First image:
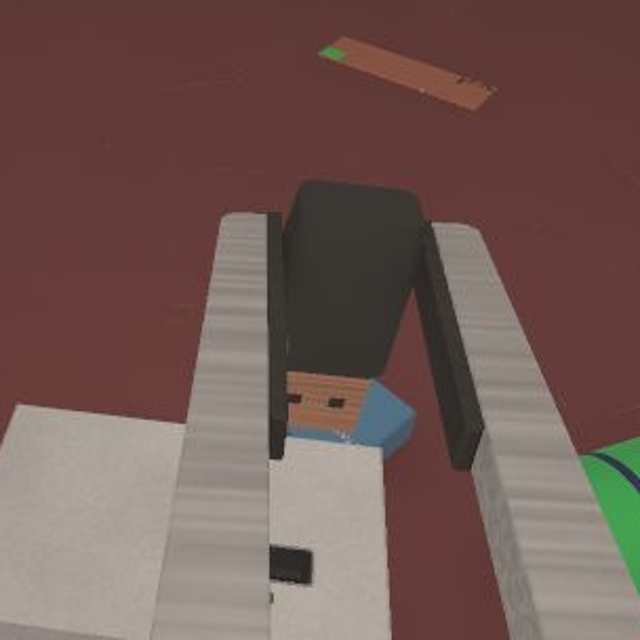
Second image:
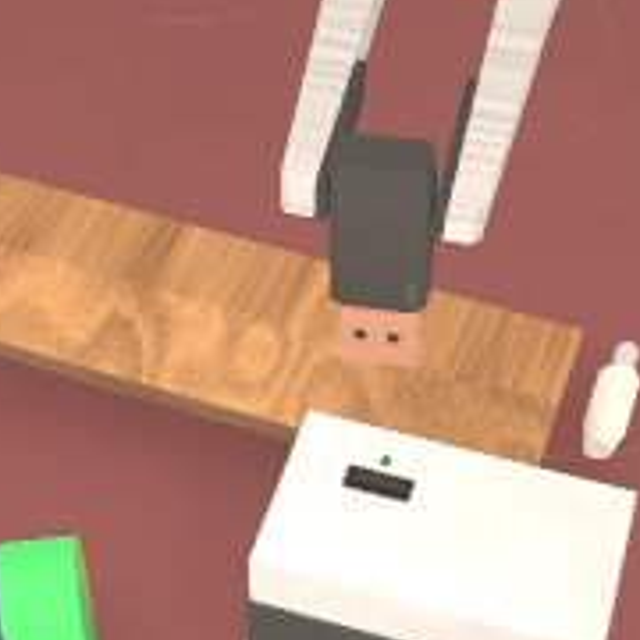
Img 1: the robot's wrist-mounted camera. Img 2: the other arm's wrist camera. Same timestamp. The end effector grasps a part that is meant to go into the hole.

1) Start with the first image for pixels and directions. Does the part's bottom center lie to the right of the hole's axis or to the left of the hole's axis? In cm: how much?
0.25 cm right

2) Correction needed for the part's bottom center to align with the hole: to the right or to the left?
Left

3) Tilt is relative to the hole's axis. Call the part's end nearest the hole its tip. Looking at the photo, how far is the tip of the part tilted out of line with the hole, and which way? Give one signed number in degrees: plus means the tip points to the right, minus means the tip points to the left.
-4°

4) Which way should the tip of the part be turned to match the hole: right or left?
Right

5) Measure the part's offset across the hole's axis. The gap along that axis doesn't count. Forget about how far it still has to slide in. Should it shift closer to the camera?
Yes

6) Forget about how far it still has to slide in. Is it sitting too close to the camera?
No
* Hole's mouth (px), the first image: (269, 562)
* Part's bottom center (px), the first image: (306, 415)
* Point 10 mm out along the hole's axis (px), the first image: (273, 523)
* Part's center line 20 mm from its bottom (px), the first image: (335, 304)
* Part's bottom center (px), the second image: (379, 353)
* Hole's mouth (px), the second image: (378, 483)
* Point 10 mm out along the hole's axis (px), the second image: (383, 447)
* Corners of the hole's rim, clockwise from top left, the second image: (349, 464), (415, 481), (408, 502), (341, 485)
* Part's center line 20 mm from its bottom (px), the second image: (381, 247)
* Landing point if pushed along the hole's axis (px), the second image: (363, 485)
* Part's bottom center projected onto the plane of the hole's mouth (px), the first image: (287, 556)

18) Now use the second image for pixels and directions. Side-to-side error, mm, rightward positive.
-2.7 mm

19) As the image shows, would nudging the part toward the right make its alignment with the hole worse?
No
